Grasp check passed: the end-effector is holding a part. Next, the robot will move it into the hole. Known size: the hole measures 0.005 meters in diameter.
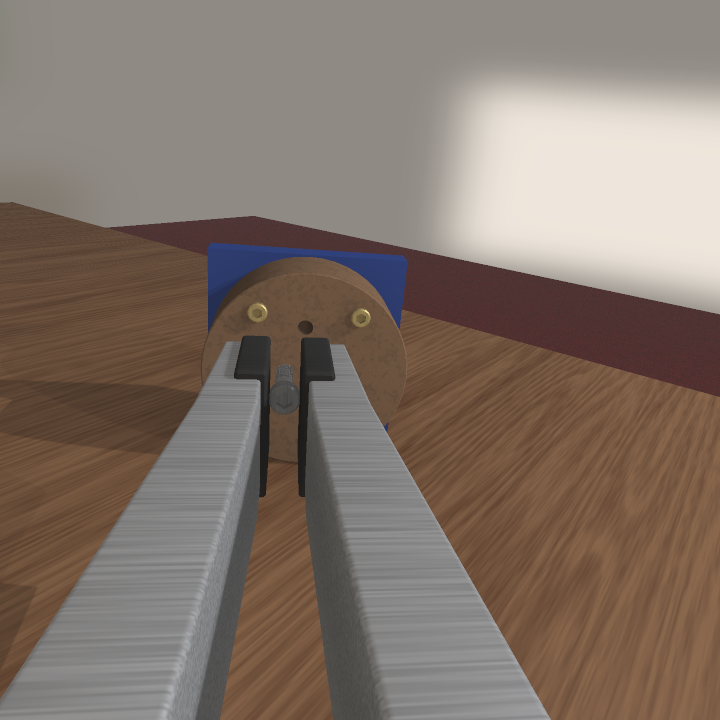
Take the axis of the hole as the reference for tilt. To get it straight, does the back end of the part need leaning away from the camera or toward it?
Away from the camera
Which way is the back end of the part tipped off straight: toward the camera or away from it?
The back end is tipped toward the camera.
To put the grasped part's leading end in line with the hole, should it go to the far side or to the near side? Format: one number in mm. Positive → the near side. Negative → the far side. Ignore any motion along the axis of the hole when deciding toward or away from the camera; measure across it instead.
-7.5
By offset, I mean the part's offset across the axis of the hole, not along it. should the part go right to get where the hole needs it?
yes
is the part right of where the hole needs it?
no
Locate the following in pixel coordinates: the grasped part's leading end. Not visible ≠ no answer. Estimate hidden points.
(284, 371)
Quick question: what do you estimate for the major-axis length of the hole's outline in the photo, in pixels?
15
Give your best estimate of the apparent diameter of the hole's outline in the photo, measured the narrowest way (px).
15
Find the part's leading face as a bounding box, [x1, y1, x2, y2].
[275, 363, 293, 380]
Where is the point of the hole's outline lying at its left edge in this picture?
(297, 327)
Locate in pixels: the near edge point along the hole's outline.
(305, 320)
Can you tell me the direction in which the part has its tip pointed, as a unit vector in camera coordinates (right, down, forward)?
[-0.12, -0.25, 0.96]
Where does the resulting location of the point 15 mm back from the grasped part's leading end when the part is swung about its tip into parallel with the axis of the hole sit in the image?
(283, 399)
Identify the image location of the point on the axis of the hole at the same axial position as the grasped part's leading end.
(310, 400)
